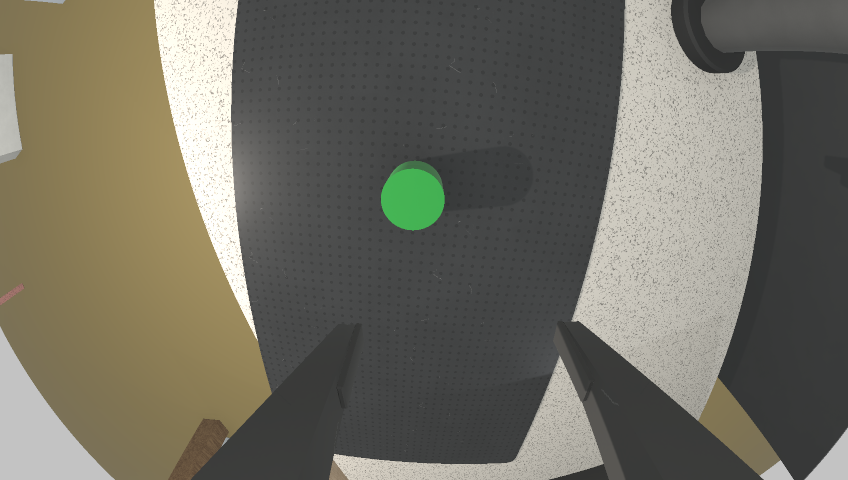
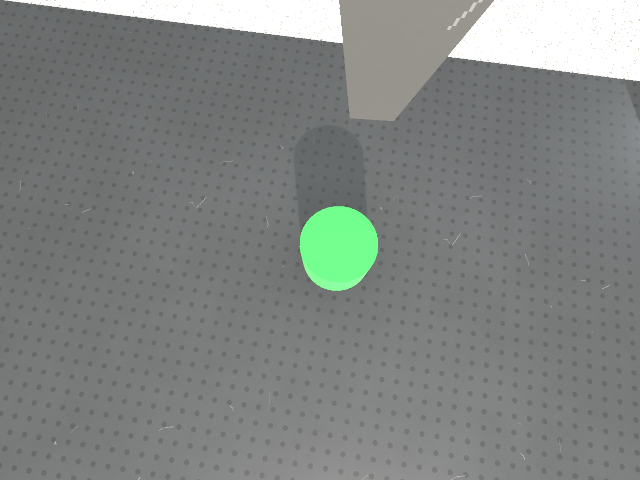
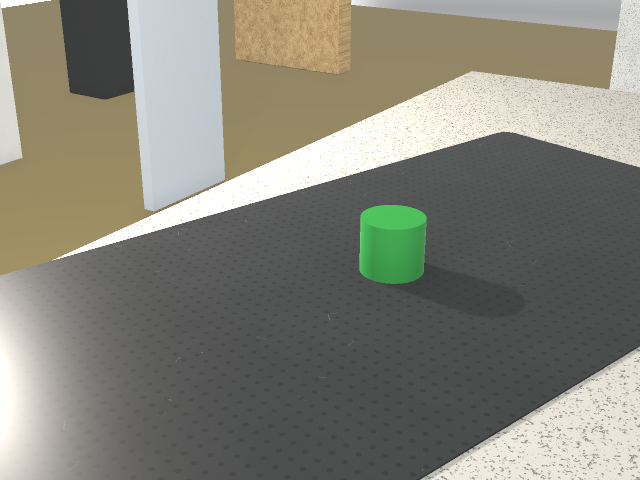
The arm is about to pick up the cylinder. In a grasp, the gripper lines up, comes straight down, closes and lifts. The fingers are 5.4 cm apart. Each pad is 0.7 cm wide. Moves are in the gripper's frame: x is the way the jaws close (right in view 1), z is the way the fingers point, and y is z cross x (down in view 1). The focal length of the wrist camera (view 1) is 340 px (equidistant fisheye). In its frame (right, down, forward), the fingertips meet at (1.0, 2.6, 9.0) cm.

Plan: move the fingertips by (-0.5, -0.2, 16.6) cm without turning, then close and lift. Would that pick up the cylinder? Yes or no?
No

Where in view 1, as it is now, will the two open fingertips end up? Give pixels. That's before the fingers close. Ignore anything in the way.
(397, 190) and (471, 190)
